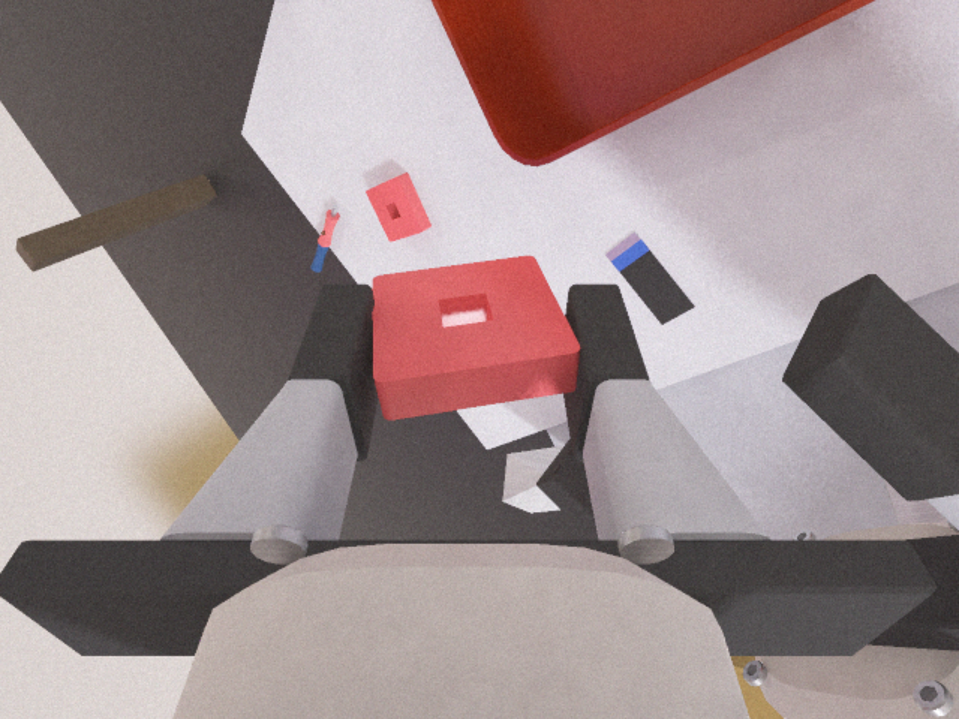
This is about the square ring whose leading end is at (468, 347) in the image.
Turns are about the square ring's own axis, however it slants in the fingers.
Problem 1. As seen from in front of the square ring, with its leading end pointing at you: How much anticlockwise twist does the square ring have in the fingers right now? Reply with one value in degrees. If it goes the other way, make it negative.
-9
